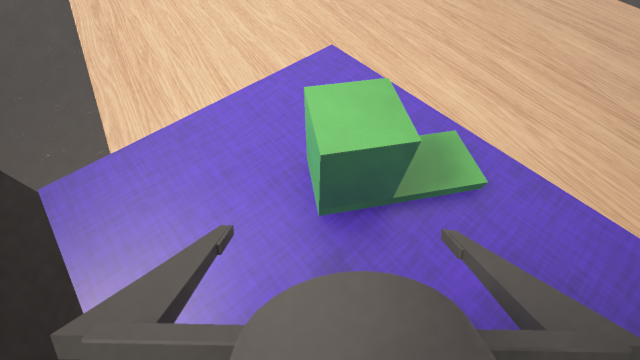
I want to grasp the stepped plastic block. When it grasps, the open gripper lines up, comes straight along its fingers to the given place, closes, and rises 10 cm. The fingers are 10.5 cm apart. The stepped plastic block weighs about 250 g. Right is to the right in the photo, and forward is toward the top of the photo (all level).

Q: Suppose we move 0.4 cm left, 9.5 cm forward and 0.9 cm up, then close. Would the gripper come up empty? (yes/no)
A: no
